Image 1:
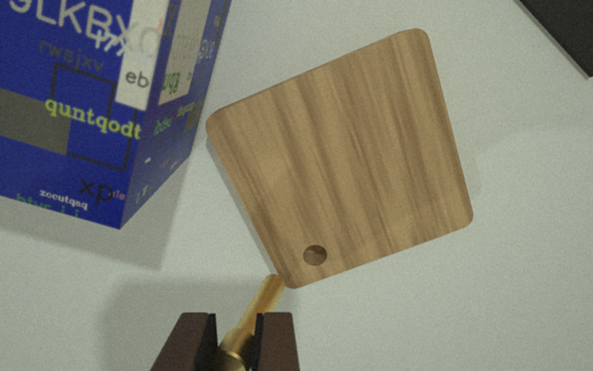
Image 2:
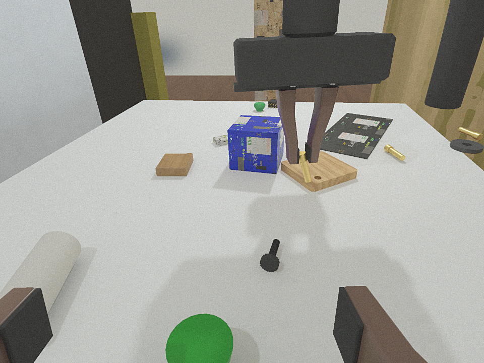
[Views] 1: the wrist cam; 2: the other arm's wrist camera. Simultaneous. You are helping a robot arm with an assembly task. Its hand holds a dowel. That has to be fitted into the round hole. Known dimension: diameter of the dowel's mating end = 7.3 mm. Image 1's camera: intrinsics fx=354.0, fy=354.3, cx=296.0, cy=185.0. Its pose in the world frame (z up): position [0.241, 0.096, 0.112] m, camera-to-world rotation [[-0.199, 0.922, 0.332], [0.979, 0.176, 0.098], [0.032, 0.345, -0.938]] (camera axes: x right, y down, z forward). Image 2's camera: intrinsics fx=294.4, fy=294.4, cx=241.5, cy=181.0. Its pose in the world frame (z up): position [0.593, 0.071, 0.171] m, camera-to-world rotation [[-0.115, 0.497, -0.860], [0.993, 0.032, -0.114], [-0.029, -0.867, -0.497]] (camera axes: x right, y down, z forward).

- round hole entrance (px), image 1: [315, 255]
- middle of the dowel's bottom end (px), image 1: [275, 282]
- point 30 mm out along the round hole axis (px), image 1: [324, 319]
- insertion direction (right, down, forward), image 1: [-0.03, -0.35, 0.94]
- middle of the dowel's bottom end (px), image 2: [308, 180]
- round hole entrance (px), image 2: [317, 177]
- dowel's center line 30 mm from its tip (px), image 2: [302, 157]
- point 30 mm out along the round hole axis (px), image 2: [320, 153]
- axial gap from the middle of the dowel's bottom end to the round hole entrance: 2.1 mm
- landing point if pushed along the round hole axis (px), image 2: [308, 182]
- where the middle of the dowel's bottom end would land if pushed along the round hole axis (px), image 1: [275, 279]
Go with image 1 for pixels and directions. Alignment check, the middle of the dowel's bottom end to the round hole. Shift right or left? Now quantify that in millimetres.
right, 13.7 mm
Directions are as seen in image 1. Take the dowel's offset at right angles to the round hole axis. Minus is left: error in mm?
-13.7 mm
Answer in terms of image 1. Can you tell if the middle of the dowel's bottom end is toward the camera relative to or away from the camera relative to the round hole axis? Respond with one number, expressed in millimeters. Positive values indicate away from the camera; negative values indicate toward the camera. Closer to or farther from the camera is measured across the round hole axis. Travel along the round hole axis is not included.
8.3
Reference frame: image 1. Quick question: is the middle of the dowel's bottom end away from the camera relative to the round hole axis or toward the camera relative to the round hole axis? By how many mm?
away, 8.3 mm
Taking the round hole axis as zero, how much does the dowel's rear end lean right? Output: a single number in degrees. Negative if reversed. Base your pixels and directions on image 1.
-17
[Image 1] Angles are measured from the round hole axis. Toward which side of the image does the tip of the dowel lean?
Right
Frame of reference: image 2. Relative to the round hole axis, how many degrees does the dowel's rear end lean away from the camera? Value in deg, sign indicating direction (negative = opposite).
-6
